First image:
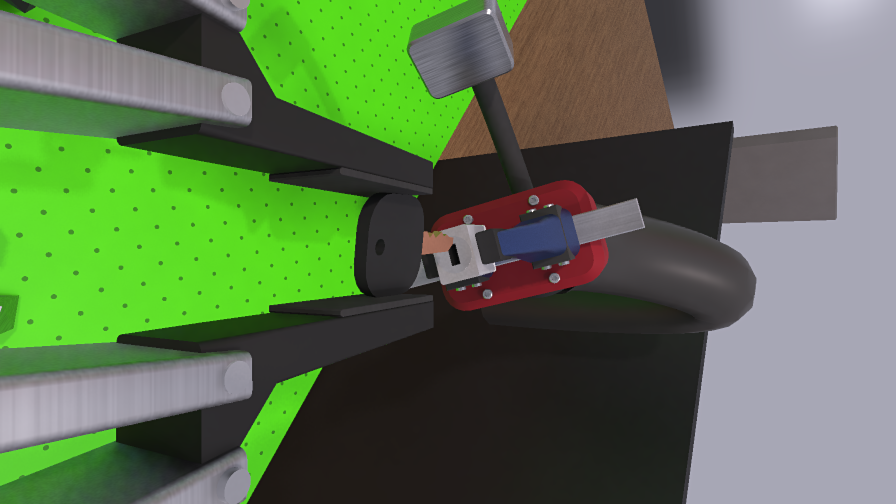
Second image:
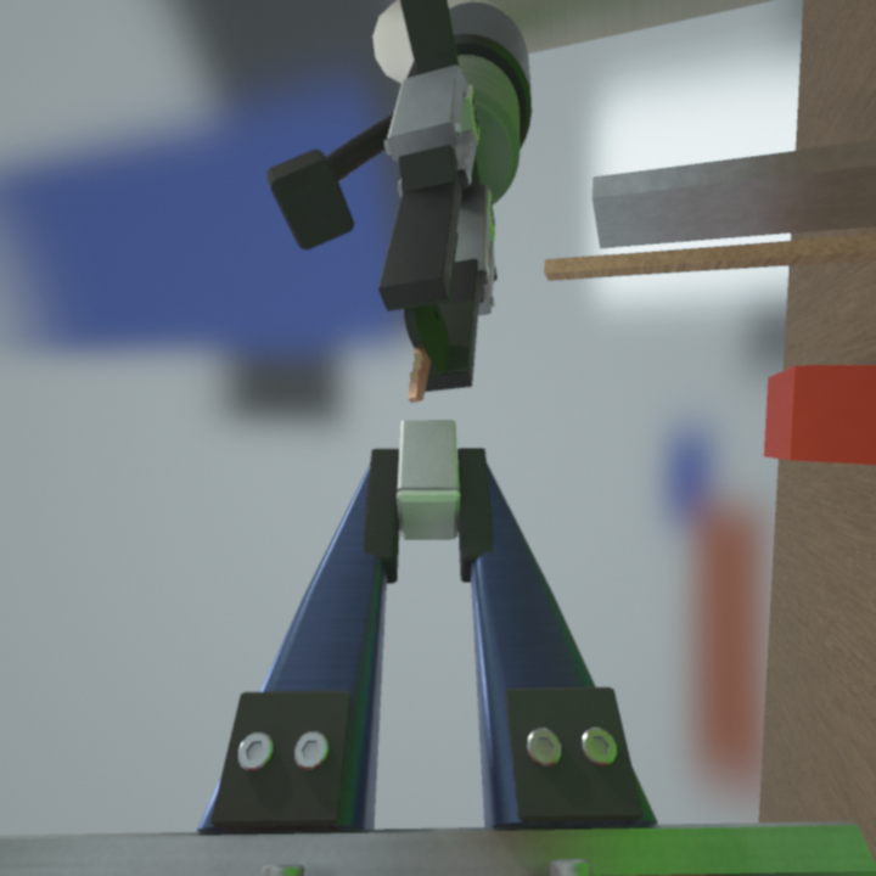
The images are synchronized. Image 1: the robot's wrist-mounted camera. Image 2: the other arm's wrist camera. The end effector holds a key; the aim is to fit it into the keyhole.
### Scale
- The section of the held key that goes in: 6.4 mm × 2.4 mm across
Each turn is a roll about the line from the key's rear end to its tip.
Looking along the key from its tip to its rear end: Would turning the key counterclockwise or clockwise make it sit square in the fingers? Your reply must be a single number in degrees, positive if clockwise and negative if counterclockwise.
8.2
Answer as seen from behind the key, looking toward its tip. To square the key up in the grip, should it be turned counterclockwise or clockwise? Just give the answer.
Counterclockwise
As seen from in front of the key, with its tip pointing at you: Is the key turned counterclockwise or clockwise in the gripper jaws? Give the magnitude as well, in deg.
8.2 degrees counterclockwise
